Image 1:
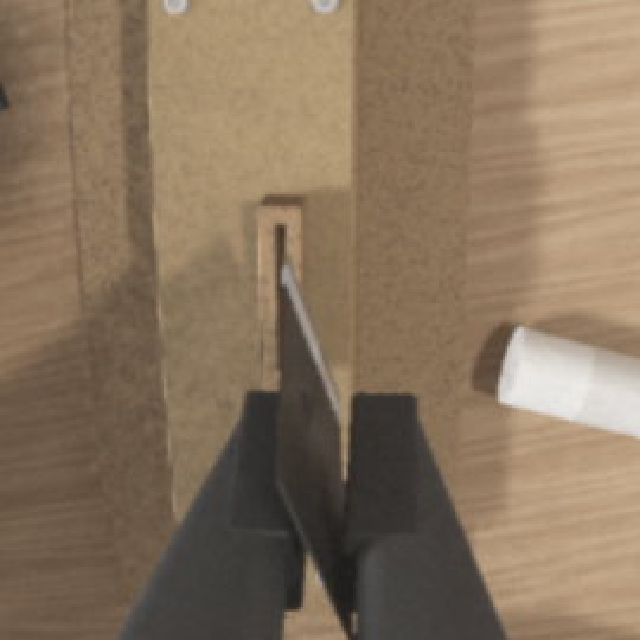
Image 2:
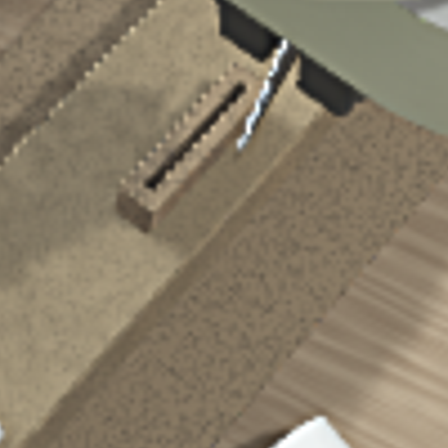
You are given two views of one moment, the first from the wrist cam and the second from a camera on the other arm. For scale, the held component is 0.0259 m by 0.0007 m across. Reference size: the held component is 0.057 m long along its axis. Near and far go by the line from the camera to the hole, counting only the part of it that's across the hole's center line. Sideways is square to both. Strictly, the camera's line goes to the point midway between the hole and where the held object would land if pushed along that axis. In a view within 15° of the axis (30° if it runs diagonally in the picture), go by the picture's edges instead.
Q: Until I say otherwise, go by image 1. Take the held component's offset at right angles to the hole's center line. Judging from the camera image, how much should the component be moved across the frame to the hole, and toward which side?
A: 6.1 mm toward the left

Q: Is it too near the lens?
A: Yes

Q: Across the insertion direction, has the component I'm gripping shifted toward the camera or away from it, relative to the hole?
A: It has shifted toward the camera.

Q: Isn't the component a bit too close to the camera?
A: Yes

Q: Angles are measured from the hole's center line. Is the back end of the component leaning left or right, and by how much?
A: Right, 7°

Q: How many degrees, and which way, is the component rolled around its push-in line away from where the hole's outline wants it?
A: 17° counterclockwise.

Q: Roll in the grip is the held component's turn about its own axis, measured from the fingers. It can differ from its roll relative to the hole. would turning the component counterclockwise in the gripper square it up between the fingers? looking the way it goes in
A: no

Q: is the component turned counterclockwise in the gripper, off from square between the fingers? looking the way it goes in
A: yes

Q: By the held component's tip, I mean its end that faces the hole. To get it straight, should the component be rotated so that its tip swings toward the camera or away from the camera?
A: Away from the camera

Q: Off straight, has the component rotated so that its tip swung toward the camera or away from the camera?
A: Toward the camera

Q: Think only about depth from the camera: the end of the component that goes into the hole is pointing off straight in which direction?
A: Toward the camera
